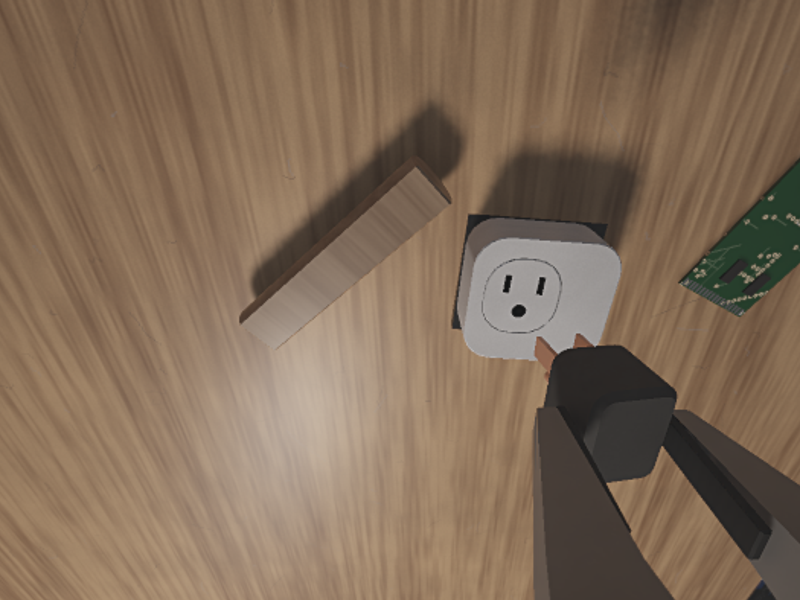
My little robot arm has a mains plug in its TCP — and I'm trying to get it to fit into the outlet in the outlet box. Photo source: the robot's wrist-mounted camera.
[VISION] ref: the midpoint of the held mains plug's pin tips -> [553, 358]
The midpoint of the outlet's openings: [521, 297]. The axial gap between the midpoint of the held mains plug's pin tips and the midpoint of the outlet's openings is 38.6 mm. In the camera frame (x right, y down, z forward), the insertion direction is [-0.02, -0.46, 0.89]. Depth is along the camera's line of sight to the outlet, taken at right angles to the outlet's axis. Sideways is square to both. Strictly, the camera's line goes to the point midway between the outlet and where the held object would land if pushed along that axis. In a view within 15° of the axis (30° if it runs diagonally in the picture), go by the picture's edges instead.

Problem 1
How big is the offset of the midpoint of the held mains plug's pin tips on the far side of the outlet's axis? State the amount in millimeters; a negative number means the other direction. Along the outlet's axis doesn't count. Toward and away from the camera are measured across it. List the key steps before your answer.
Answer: Tip at [553, 358], outlet at [521, 297]
Gap along the axis ≈ 38.6 mm
Pushed straight in, it lands at [523, 301]
Its miss has a component of 4.8 px away from the camera
Scale that way ≈ 2.29 px/mm
Offset = 4.8 / 2.29 = 2.1 mm
So: 2.1
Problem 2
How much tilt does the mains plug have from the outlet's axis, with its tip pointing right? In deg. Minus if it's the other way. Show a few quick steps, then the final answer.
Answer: Tip at [553, 358]
30 mm back along its center line: [609, 420]
If it were straight, that would be at [588, 424]
The difference has a component of 20.9 px right
At about 4.12 px/mm, that's 20.9 / 4.12 = 5.1 mm
Its tail end leans asin(5.1 / 30) = 10° that way, so its tip points left
So: -10
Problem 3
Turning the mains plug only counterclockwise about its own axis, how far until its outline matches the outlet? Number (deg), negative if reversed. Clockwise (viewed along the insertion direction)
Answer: -3
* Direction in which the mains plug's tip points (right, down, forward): [-0.20, -0.43, 0.88]
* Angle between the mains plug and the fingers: 10°
